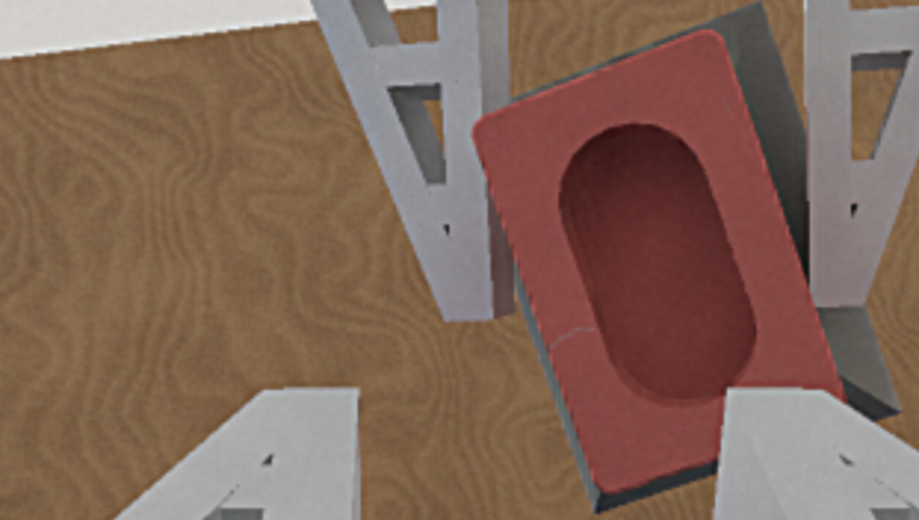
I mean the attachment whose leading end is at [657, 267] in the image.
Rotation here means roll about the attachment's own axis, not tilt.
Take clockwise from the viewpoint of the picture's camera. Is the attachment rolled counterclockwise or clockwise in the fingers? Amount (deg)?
counterclockwise, 18°
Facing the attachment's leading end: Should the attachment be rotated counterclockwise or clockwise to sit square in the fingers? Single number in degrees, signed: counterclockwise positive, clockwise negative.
-18
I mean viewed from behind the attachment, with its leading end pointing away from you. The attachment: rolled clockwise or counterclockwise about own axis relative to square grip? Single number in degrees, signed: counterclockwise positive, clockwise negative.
-18
